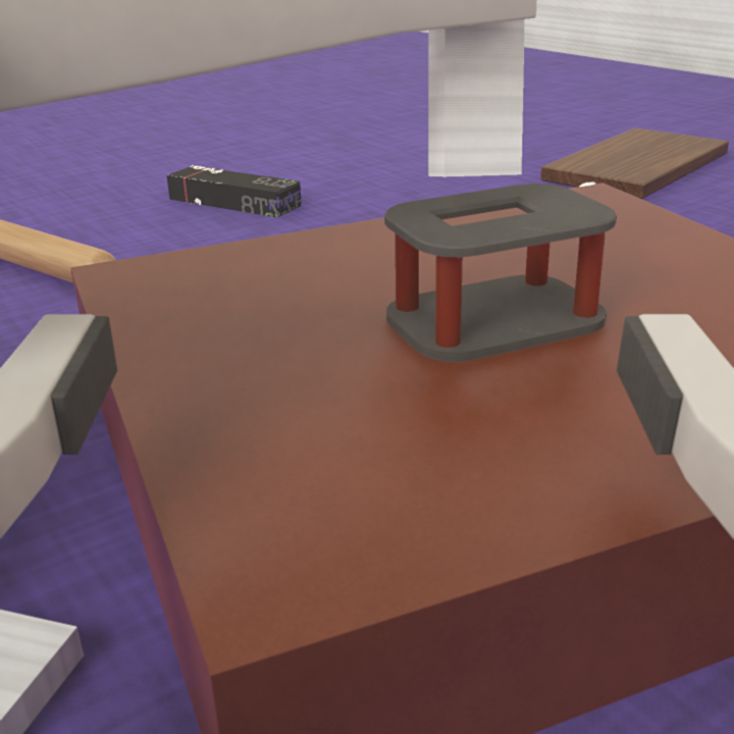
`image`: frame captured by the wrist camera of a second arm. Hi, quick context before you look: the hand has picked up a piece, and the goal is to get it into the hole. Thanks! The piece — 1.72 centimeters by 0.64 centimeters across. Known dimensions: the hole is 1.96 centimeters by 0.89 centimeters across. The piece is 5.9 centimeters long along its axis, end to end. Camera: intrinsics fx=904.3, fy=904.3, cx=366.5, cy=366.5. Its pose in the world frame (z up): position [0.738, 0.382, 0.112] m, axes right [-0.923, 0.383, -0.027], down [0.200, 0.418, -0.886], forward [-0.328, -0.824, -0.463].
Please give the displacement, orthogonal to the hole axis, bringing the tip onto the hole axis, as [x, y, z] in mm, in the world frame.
[-2.7, 0.3, 0.0]

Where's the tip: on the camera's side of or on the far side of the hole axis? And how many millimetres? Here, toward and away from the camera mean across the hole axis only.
1.1 mm to the camera's side

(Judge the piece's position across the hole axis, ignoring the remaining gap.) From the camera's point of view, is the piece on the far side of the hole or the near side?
The near side

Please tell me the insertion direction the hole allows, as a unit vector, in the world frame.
[0.00, 0.00, -1.00]

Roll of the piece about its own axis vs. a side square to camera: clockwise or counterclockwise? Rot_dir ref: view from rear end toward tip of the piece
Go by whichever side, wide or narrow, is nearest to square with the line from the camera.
counterclockwise

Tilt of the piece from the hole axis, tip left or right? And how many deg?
1° right

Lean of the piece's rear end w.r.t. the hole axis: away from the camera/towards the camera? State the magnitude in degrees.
14° away

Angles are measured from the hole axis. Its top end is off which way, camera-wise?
Away from the camera.

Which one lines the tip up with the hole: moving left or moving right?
right

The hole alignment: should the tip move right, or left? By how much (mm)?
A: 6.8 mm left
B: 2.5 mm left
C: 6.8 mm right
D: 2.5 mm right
D

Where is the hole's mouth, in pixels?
(486, 210)

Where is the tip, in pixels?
(475, 175)

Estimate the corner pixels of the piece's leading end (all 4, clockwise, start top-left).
(428, 176), (503, 174), (521, 174), (444, 176)

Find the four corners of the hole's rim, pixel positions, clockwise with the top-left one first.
(433, 211), (517, 198), (540, 209), (453, 224)

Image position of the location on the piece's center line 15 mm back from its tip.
(476, 96)

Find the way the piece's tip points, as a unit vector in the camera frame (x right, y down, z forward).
[0.02, 0.97, 0.23]

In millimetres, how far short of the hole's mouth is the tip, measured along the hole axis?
7.6 mm

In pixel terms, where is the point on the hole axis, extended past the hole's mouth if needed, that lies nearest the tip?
(487, 173)

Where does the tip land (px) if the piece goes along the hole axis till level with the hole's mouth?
(474, 212)
